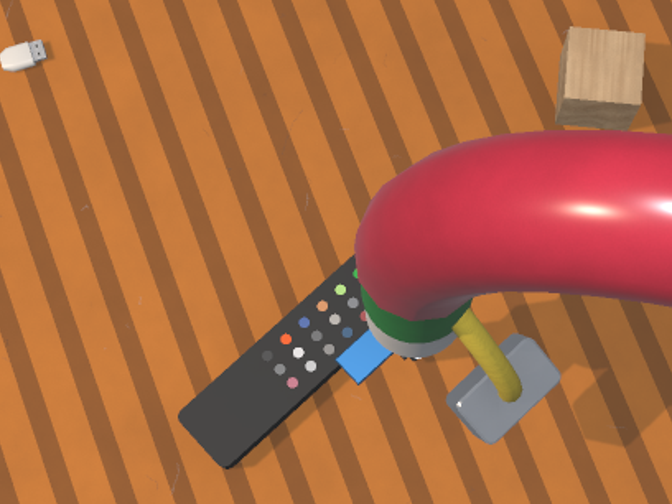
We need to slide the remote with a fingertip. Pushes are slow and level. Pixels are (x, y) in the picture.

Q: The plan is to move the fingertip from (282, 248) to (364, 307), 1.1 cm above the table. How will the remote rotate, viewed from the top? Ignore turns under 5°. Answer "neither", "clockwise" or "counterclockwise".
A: clockwise
